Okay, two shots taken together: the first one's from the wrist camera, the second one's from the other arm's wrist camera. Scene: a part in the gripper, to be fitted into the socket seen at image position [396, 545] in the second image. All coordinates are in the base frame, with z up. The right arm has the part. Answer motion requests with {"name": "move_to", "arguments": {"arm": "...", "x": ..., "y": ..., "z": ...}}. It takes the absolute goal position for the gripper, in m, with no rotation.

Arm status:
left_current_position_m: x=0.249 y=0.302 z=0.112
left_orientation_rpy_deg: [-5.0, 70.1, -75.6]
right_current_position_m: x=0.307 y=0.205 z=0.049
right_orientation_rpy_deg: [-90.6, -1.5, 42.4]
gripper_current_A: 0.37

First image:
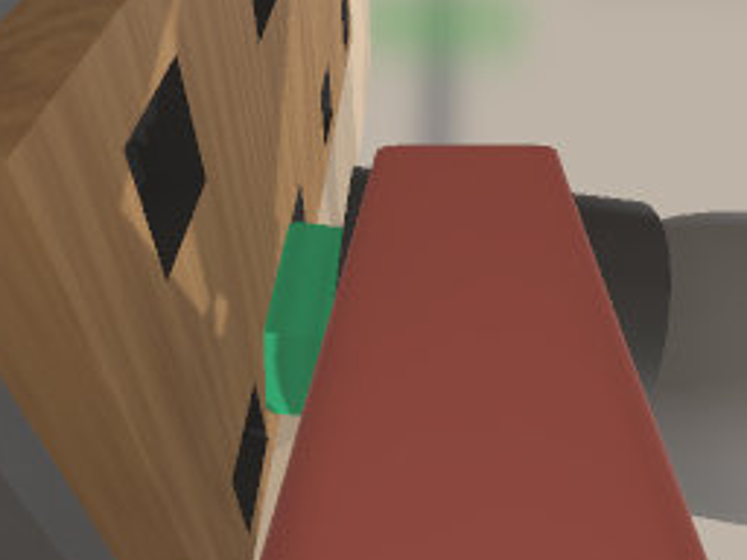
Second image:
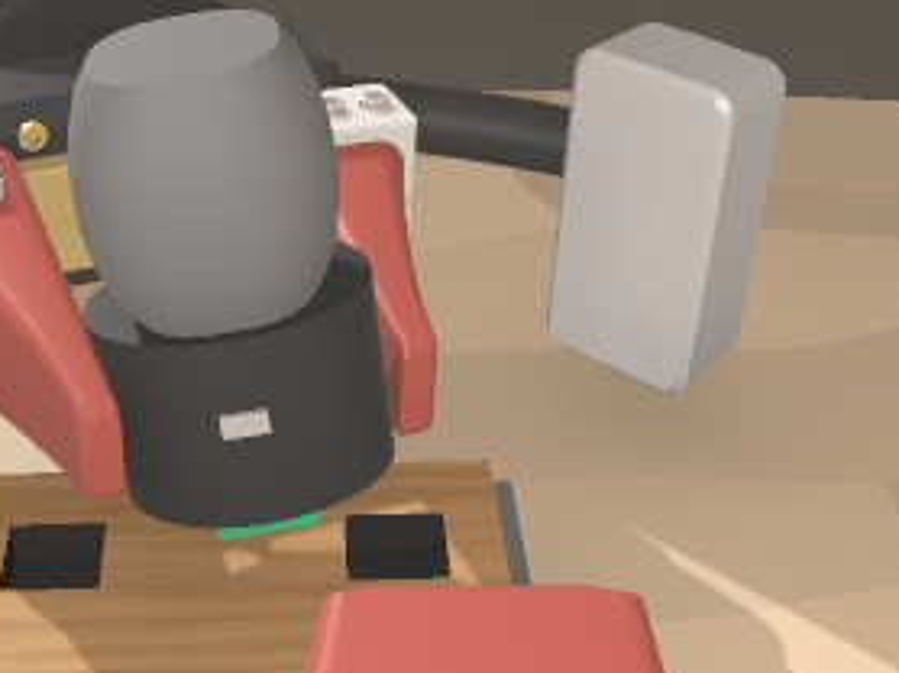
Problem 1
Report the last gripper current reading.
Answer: 0.37 A
